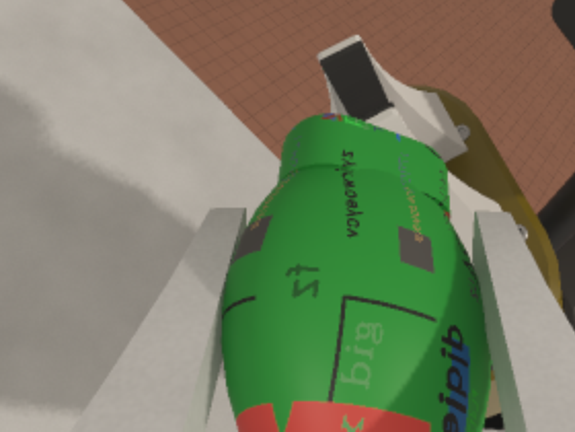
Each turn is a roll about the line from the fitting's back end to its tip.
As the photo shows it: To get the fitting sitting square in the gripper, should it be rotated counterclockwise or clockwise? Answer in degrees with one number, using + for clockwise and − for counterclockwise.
-27
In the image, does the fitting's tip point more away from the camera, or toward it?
Away
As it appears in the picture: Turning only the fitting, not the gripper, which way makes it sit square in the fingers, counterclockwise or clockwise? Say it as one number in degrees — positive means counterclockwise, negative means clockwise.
27
